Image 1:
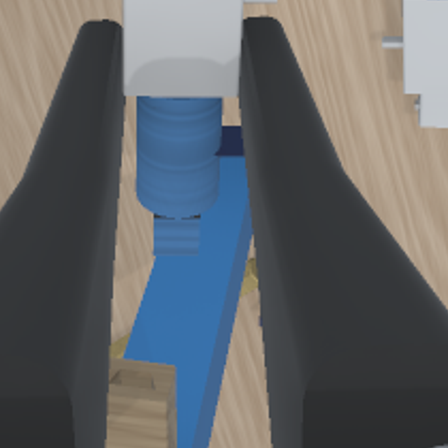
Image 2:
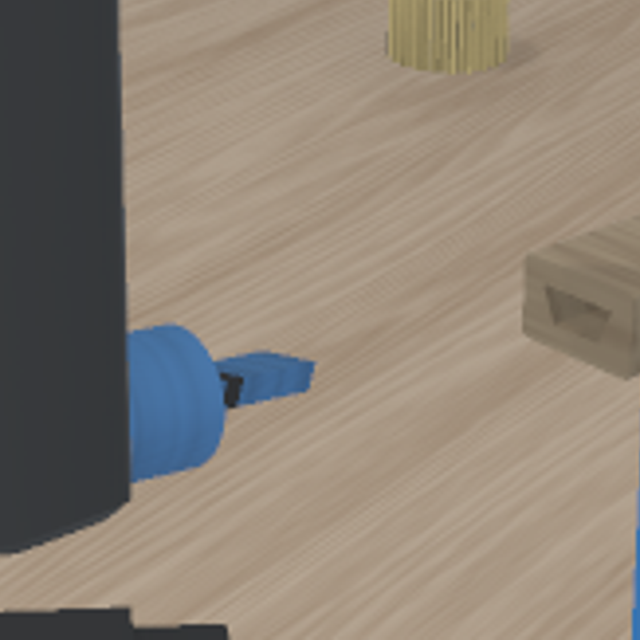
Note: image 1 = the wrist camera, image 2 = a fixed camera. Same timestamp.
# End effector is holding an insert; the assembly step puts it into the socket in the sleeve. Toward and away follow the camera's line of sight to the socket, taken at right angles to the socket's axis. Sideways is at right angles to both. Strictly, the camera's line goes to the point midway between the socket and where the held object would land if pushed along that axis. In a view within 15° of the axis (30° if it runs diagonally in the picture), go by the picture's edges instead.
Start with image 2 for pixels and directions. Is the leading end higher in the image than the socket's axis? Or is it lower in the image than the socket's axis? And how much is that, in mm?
3.8 mm higher
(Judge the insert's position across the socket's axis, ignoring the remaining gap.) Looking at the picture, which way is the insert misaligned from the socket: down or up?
Up
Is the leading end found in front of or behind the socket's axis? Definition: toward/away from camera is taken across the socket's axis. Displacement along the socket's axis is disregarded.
Behind
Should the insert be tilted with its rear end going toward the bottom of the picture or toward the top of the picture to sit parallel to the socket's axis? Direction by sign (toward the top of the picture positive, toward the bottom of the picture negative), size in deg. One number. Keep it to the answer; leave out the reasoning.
-6
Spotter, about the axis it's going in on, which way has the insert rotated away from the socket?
Counterclockwise
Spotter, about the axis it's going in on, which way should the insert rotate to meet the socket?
Clockwise
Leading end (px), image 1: [175, 250]
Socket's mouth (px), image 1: [133, 378]
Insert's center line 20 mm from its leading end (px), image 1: [178, 147]
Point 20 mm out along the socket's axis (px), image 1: [129, 281]
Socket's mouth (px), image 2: [576, 315]
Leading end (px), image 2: [291, 371]
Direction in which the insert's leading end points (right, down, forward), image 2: [0.77, -0.03, 0.64]
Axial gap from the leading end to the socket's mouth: 26.8 mm
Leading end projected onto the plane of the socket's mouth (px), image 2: [514, 292]
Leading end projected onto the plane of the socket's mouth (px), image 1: [178, 383]
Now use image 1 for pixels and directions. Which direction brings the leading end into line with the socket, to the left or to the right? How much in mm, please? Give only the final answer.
7.4 mm left
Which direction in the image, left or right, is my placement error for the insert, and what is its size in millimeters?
Right, 7.4 mm
